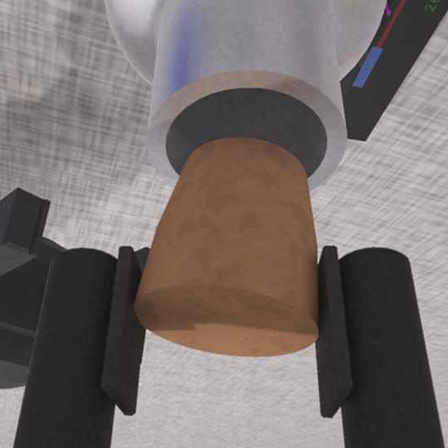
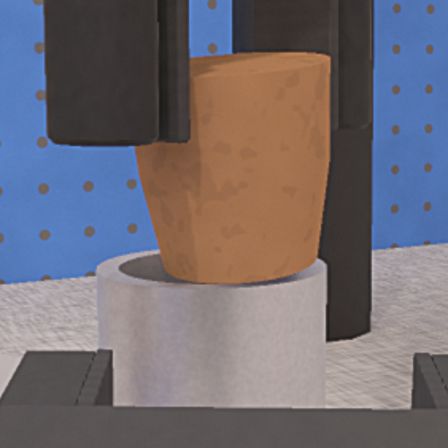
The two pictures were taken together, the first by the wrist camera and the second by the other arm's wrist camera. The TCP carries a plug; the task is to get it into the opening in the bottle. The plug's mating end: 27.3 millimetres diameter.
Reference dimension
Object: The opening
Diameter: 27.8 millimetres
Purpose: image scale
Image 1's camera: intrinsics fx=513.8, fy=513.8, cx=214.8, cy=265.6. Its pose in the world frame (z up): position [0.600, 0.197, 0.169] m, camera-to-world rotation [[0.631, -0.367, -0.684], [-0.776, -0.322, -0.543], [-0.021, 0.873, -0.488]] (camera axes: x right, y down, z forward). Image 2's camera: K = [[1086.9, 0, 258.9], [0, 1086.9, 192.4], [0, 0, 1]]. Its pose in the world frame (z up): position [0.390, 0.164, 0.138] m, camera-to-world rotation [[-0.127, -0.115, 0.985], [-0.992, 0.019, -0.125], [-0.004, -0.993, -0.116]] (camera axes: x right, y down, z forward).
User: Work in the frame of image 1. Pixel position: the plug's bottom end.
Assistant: [245, 179]
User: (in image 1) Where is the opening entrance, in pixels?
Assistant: [245, 151]
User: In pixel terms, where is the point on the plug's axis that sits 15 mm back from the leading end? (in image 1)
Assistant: [235, 251]
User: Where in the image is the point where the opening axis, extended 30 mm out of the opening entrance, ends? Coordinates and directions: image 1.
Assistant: [247, 309]
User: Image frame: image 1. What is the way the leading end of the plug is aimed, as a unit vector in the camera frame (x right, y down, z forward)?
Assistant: [0.14, -0.88, 0.46]
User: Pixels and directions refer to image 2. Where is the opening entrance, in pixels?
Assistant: [211, 265]
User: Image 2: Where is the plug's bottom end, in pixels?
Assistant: [240, 260]
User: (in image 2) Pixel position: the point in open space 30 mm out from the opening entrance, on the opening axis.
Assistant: [210, 63]
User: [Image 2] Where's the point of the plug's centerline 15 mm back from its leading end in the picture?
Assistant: [233, 159]
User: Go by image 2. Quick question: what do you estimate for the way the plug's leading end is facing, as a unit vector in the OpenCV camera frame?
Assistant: [0.06, 0.97, 0.22]
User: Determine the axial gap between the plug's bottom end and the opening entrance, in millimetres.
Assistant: 1.5 mm
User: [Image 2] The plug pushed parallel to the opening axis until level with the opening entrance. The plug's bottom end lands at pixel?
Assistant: [240, 270]
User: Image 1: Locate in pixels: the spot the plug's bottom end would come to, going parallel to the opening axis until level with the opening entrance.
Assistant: [245, 173]
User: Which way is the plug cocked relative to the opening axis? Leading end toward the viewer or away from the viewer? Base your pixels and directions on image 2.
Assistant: away
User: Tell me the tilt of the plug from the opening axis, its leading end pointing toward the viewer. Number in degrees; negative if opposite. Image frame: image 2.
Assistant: -6
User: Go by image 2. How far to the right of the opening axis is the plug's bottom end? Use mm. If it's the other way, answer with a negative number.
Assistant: 4.2
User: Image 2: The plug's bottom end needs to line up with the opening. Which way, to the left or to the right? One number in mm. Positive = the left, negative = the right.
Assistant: 4.2
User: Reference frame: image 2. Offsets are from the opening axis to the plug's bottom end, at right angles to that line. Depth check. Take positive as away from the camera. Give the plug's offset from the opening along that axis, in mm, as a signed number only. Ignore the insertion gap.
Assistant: -4.1
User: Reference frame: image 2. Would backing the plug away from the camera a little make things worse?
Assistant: No
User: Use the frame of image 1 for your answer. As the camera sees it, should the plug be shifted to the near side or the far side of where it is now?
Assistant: the near side
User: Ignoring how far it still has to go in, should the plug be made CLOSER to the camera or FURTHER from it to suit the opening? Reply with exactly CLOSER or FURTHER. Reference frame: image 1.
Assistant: CLOSER
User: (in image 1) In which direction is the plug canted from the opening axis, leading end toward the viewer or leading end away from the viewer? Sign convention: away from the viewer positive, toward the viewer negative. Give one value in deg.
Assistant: -1
